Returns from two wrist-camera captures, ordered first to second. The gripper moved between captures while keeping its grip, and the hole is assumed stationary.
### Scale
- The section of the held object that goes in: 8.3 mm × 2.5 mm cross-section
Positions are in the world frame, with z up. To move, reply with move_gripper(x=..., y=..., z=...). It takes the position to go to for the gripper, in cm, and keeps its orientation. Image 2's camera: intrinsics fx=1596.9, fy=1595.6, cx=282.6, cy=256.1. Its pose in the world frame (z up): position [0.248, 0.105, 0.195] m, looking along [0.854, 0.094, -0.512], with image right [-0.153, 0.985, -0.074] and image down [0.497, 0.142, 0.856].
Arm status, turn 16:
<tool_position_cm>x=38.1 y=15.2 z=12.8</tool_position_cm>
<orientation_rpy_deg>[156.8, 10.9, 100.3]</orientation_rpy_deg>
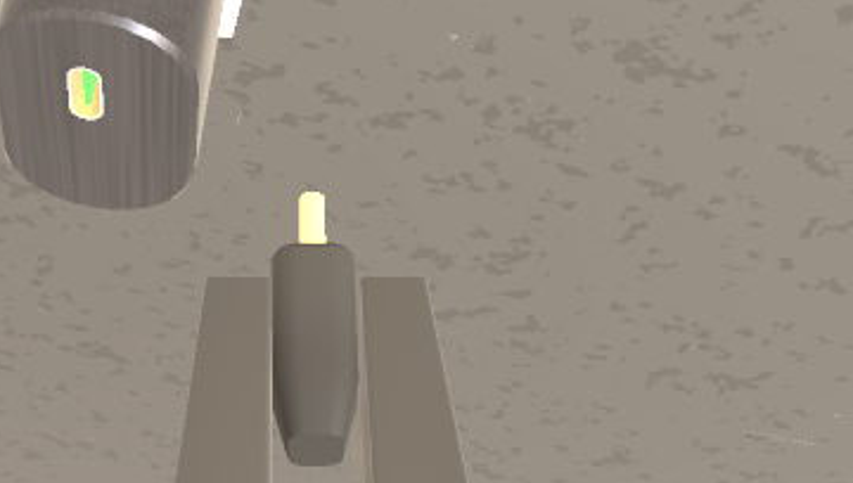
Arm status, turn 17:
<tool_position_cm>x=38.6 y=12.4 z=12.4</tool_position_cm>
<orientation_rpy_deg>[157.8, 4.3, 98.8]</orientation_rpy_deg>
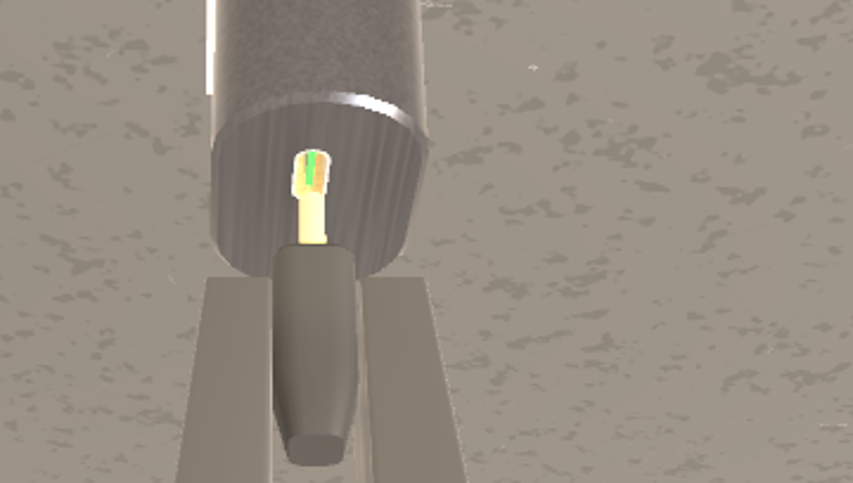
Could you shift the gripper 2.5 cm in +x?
move_gripper(x=41.1, y=12.4, z=12.4)

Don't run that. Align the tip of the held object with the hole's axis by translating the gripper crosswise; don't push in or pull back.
move_gripper(x=38.5, y=12.4, z=12.4)

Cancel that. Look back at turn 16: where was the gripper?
x=38.1 y=15.2 z=12.8
